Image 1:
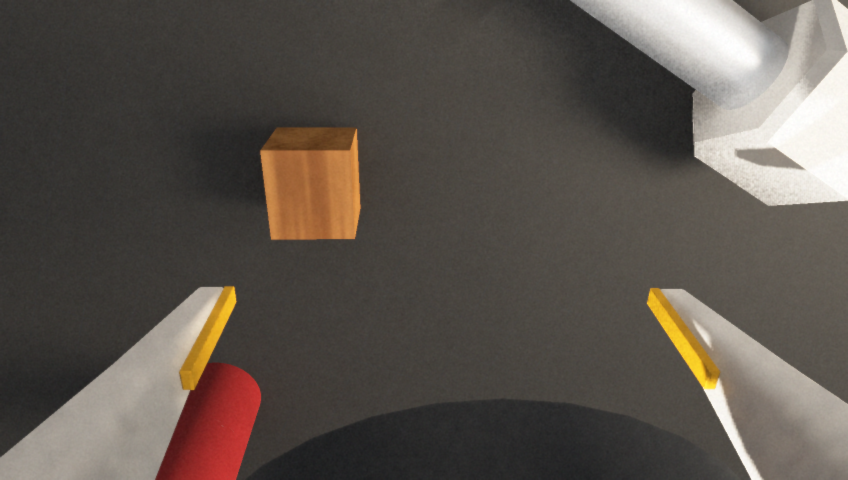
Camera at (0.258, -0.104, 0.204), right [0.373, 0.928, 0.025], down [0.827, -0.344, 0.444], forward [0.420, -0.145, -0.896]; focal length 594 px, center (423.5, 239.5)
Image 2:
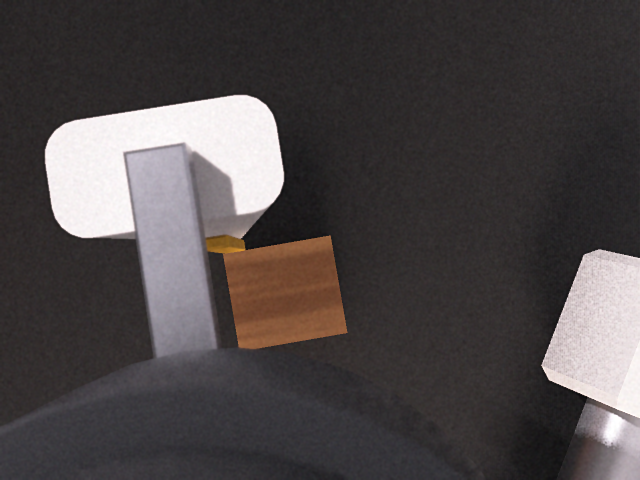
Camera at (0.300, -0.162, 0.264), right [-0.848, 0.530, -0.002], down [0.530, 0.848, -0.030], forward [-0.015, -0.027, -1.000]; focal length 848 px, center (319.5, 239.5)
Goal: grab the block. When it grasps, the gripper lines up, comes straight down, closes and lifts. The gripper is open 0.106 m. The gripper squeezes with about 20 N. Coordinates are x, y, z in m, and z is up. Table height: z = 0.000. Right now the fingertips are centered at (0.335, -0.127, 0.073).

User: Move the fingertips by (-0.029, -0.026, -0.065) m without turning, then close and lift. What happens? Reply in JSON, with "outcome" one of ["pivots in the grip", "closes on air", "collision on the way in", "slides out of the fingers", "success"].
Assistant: {"outcome": "success"}

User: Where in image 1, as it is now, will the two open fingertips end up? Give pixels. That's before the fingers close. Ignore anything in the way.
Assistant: (175, 151) and (487, 155)

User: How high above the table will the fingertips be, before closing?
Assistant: 0.008 m
